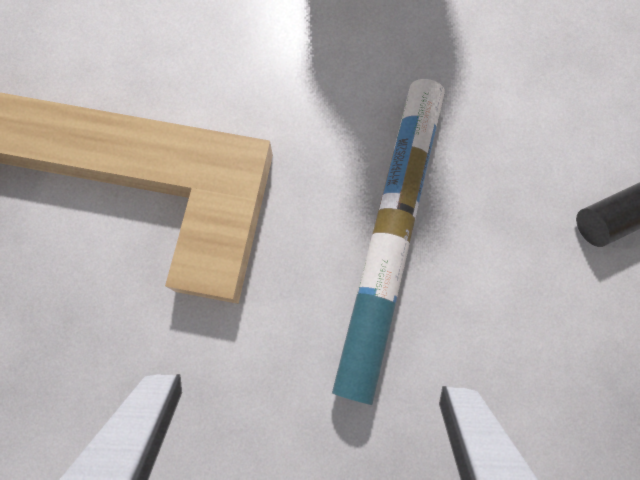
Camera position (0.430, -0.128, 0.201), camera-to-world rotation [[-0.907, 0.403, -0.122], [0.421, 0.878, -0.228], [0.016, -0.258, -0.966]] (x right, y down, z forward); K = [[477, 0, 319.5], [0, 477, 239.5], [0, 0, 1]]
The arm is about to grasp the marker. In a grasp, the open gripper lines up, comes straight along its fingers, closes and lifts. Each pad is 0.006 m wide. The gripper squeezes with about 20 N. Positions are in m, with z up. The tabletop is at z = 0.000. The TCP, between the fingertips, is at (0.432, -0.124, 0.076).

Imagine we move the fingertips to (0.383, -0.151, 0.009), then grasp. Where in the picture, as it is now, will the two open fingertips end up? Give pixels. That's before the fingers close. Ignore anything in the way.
(313, 262) and (471, 269)

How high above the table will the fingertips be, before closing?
0.009 m

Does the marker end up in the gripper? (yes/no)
yes
